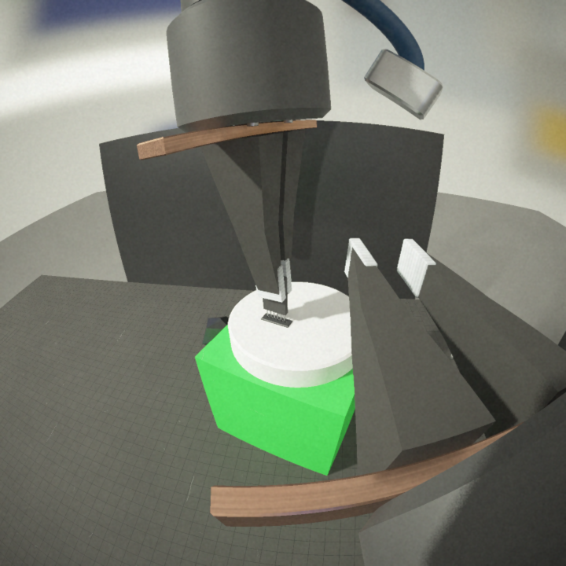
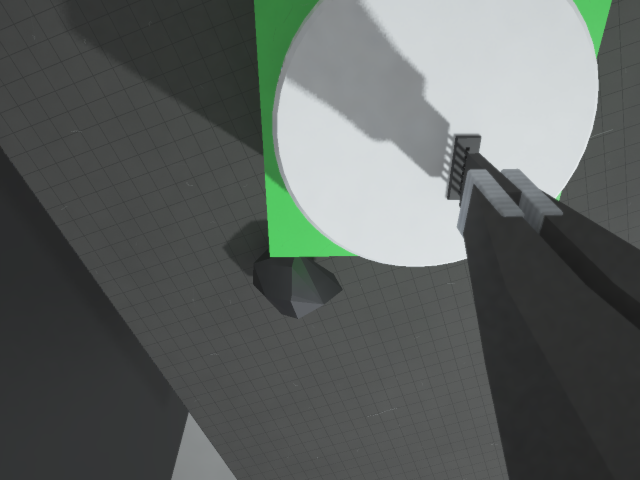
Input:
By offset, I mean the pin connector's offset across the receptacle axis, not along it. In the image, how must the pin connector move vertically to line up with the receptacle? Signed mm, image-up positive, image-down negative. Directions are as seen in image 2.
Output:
+1 mm
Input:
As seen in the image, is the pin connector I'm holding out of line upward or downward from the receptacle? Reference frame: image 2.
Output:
downward
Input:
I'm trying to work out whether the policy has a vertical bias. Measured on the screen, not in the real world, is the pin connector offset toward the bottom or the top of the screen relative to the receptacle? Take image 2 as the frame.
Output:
Bottom
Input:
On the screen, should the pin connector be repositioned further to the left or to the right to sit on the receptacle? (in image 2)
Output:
It should be repositioned further to the right.
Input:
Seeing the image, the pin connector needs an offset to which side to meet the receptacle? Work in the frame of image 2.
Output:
The right
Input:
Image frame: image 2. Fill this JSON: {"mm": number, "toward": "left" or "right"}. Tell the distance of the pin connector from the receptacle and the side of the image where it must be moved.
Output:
{"mm": 1, "toward": "right"}
